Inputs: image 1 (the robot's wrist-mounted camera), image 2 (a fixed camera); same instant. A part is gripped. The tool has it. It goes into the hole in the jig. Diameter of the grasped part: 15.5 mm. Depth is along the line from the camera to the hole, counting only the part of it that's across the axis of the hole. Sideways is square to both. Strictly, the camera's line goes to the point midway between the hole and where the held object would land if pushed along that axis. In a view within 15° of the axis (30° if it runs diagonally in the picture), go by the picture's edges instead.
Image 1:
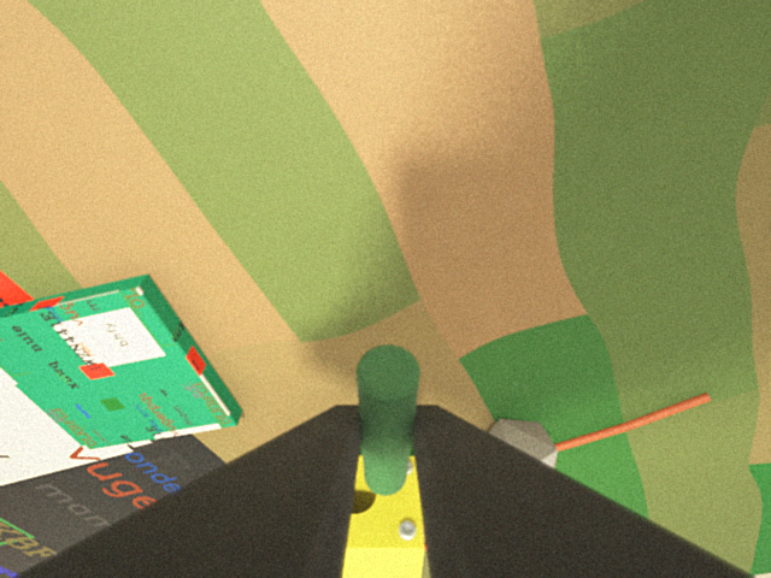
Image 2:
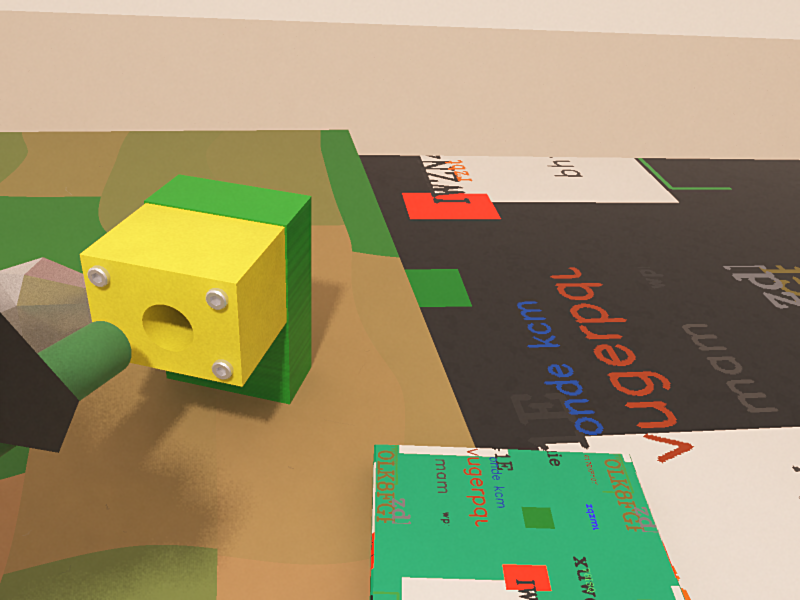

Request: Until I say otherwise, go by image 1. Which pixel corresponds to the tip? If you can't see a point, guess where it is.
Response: [385, 474]

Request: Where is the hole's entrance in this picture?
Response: [355, 493]

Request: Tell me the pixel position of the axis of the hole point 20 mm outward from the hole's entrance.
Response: [353, 462]

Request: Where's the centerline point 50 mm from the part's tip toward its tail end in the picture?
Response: [387, 410]

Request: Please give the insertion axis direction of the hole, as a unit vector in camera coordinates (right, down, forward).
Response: [0.00, 0.81, 0.59]

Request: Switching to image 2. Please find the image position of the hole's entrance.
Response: [167, 328]

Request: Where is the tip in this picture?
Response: [108, 345]

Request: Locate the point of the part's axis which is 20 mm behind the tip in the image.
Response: [62, 375]

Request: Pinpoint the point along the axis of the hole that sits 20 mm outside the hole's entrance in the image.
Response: [130, 369]

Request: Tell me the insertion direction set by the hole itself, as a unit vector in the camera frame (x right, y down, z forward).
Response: [0.24, -0.51, 0.83]

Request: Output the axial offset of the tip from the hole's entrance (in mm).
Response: 12 mm

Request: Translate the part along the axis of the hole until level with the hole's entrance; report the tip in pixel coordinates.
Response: [132, 322]

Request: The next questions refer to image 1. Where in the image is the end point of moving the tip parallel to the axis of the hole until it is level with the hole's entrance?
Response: [385, 492]

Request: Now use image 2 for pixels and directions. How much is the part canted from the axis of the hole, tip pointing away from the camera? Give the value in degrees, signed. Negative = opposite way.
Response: 9.0

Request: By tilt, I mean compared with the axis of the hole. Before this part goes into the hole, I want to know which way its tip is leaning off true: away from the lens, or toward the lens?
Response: Away from the lens

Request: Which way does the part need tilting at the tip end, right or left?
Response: Left
